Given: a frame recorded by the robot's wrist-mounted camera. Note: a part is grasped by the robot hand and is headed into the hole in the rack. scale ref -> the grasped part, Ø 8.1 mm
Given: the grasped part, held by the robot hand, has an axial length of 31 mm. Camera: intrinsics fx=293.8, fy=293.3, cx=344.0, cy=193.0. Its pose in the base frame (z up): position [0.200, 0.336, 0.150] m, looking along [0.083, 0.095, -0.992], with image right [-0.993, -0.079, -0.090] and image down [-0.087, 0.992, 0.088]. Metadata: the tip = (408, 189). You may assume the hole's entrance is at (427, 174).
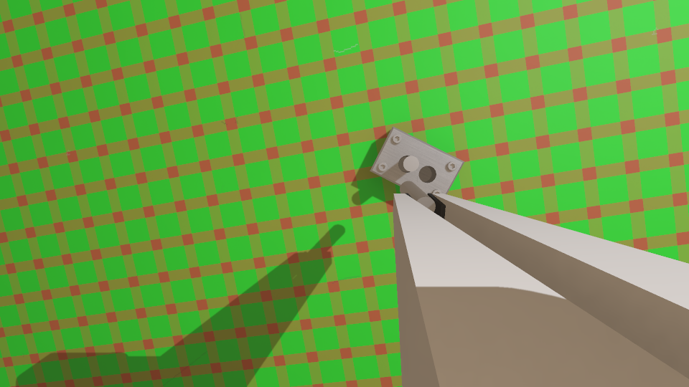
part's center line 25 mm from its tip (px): (421, 203)
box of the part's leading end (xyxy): [399, 180, 416, 197]
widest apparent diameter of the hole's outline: 18 px
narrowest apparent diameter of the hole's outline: 17 px
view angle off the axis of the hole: 11°
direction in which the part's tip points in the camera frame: [0.00, -0.24, 0.97]
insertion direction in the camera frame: [0.09, -0.09, 0.99]
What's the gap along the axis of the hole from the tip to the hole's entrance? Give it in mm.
Hard to tell when looking along the axis: roughly 14 to 33 mm. A side view would settle it.
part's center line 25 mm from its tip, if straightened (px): (415, 193)
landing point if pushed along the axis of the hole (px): (401, 185)
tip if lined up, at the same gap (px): (439, 175)
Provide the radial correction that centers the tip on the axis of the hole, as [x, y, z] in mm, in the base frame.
[-13.9, -7.6, 0.0]
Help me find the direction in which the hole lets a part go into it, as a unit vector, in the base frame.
[0.00, 0.00, -1.00]
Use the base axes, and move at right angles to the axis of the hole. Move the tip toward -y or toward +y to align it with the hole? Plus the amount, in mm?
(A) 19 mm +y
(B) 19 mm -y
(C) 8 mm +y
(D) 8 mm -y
D
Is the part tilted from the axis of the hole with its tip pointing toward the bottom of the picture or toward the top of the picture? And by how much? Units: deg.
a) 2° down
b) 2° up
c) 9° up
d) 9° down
c
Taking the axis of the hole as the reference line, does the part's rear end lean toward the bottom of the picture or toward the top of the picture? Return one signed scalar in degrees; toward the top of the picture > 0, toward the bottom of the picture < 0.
-9
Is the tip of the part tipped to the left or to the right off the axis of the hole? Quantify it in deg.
left, 5°
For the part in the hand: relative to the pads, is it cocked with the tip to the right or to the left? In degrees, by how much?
0°
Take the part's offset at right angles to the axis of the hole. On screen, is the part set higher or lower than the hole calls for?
lower
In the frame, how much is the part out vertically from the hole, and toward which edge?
6 mm, toward the bottom edge
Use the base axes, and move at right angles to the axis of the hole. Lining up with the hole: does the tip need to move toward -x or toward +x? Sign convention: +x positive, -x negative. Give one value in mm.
-14
